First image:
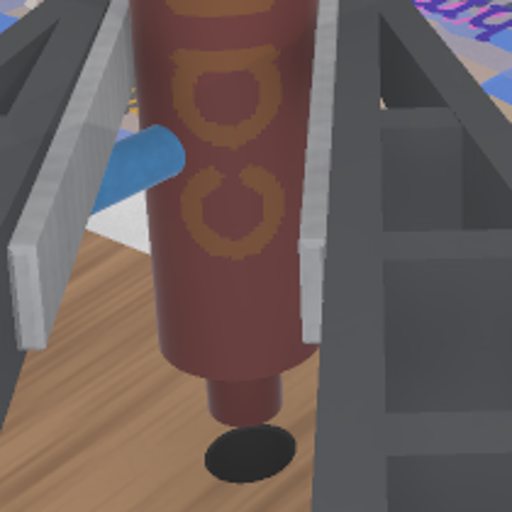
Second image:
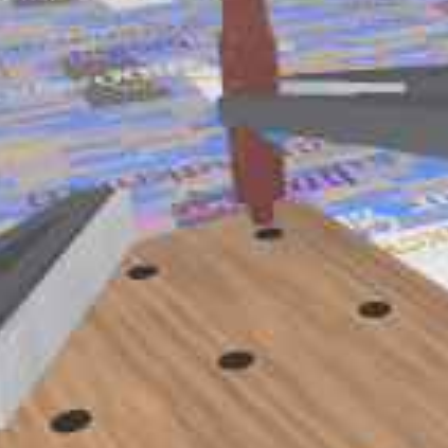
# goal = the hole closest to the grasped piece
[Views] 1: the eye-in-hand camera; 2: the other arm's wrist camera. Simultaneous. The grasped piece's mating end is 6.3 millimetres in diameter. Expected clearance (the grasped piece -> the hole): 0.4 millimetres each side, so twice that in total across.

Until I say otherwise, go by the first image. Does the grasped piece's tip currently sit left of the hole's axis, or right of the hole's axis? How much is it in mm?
0 mm
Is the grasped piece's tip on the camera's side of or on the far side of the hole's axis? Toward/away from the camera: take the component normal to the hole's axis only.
far side
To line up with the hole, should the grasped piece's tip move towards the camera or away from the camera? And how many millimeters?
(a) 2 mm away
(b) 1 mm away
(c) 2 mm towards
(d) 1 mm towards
c
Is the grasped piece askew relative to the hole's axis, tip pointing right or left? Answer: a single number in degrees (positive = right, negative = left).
-5
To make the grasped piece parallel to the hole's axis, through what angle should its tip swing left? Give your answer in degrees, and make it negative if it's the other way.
-5
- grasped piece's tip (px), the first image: (245, 406)
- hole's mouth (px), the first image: (250, 452)
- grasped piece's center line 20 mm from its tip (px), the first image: (234, 192)
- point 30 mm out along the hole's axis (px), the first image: (199, 134)
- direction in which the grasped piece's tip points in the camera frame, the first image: [0.01, 0.94, 0.34]
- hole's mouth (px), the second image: (269, 233)
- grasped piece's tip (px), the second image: (262, 221)
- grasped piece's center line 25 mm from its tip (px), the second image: (254, 130)
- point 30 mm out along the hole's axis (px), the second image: (259, 127)
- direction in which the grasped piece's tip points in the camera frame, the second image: [0.02, 0.95, 0.30]
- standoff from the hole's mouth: 4 mm
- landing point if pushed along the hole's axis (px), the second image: (263, 233)
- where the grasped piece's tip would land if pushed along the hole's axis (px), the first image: (251, 440)
